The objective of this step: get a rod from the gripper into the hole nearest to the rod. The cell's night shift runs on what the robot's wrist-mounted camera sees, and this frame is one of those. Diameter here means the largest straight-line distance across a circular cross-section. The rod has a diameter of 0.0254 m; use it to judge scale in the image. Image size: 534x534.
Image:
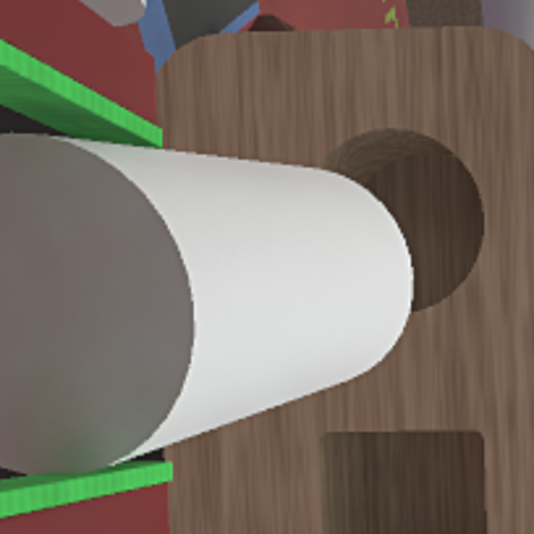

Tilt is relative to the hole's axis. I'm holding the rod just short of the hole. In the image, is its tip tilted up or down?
Up

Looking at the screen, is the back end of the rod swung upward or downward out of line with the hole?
downward

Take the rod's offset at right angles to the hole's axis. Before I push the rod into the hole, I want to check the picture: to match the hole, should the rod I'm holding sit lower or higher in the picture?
higher

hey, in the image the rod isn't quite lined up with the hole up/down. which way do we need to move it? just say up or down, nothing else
up

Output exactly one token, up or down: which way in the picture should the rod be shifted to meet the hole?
up

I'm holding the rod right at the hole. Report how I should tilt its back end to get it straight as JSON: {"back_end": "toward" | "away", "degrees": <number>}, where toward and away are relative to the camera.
{"back_end": "toward", "degrees": 4}

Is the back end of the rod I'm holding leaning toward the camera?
No.
